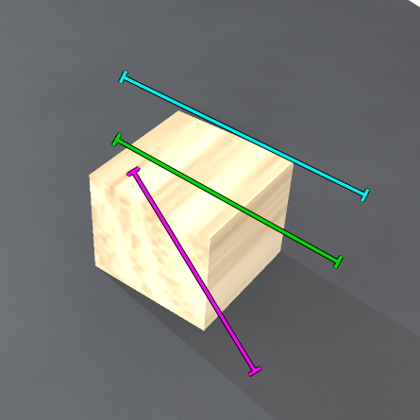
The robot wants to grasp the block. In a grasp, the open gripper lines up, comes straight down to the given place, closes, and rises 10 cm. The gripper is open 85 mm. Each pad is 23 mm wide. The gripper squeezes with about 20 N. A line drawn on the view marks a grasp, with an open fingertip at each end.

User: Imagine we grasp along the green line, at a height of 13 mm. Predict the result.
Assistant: It's held firmly, and lifts cleanly.
